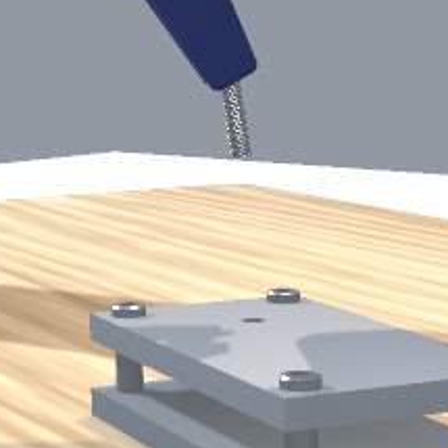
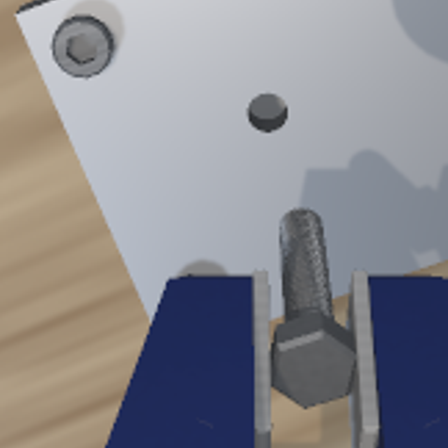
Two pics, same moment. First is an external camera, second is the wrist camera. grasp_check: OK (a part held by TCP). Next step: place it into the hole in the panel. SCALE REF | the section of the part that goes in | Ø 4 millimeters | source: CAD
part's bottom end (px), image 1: (241, 156)
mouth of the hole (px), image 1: (253, 320)
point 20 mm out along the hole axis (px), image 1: (251, 208)
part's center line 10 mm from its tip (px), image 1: (232, 100)
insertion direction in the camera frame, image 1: [0.02, 1.00, -0.01]
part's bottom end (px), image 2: (300, 226)
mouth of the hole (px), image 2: (267, 112)
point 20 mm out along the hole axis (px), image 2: (272, 172)
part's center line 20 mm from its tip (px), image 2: (312, 353)
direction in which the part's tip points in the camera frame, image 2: [0.00, -0.50, 0.87]
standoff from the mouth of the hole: 29.4 mm
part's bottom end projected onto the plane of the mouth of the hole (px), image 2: (288, 129)
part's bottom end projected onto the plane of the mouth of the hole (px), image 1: (244, 323)
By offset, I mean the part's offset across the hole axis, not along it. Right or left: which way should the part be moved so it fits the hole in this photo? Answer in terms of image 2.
left
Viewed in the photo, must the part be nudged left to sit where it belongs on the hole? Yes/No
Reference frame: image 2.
Yes
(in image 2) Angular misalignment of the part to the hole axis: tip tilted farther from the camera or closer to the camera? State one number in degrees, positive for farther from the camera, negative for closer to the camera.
-8
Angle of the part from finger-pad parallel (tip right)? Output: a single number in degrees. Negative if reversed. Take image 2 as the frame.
0
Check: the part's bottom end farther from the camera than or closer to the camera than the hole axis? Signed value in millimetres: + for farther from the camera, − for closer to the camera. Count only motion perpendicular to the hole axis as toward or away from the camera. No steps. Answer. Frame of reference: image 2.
2.1
